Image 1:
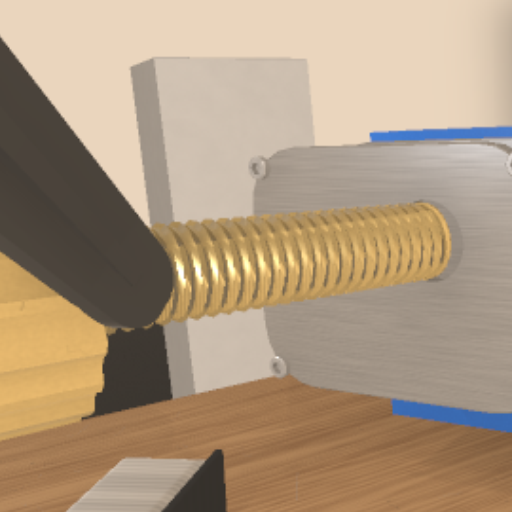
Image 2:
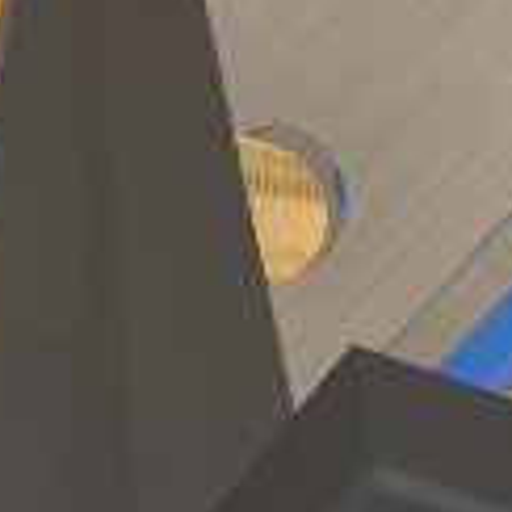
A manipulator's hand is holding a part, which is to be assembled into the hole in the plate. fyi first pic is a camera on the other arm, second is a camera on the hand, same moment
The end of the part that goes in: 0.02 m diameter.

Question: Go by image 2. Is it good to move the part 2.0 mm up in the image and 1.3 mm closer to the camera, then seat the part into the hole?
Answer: No. Swing the part's back end 7° down in the image and 14° farther from the camera, pivoting on its tip. Then make that move, and guide it straight in.
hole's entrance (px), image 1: (428, 241)
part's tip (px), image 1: (427, 240)
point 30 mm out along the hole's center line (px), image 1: (350, 262)
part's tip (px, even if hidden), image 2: (261, 216)
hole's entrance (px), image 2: (278, 199)
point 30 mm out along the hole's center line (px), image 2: (160, 216)
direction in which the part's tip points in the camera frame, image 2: [0.43, 0.14, 0.89]
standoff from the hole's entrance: 3.2 mm
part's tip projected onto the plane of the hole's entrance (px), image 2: (273, 214)
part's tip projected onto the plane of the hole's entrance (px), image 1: (435, 238)
